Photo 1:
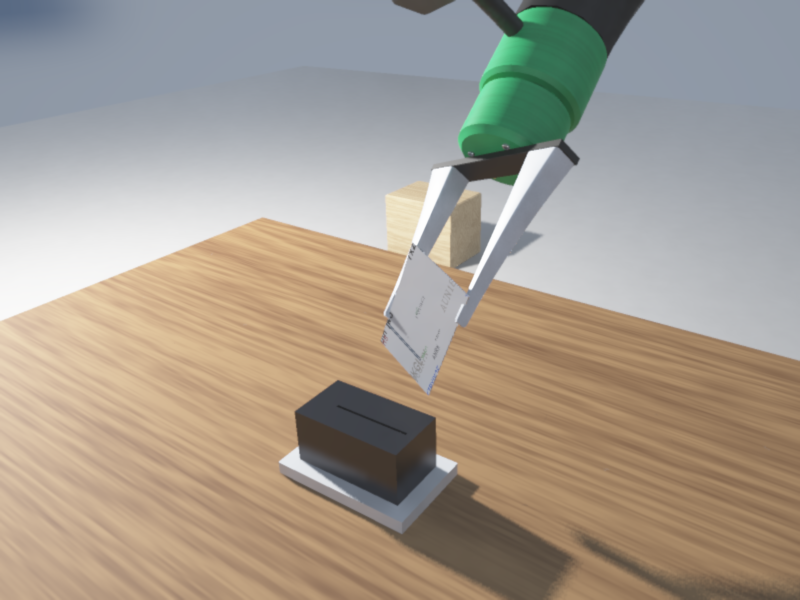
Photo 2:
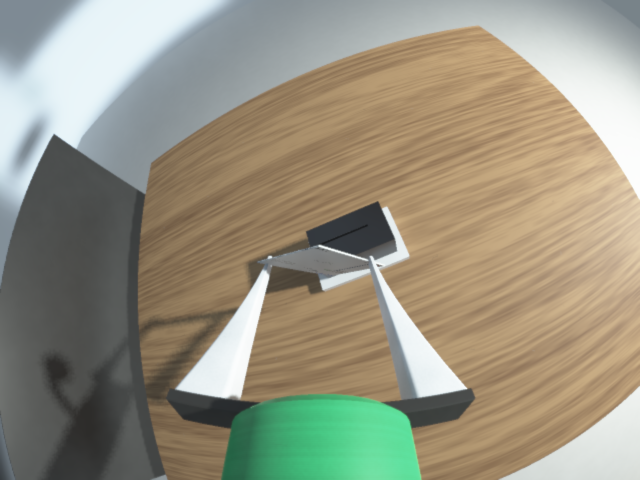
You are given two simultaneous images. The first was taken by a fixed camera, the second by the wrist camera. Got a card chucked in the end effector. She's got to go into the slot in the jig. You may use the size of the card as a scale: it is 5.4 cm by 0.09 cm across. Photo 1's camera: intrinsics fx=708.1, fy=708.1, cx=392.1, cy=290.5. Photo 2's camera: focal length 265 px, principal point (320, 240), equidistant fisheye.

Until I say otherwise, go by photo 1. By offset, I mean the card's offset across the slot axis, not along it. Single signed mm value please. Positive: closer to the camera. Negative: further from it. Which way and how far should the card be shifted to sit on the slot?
36.4

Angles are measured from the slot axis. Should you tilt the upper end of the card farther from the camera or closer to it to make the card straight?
farther

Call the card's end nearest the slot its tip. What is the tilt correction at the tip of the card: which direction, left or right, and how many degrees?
Right, 15°

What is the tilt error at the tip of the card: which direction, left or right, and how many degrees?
Left, 15°

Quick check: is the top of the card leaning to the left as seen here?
No.

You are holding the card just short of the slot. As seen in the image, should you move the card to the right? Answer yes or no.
No

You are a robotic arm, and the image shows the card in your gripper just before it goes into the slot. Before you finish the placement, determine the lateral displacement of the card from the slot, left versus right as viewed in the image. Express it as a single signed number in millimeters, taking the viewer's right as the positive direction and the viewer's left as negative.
+23.1 mm

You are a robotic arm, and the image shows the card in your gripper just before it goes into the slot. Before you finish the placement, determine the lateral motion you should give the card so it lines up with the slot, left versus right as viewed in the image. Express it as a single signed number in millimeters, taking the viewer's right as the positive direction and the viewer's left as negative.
-23.1 mm

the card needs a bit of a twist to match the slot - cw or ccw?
ccw

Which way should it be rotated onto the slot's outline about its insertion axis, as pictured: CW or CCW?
CCW
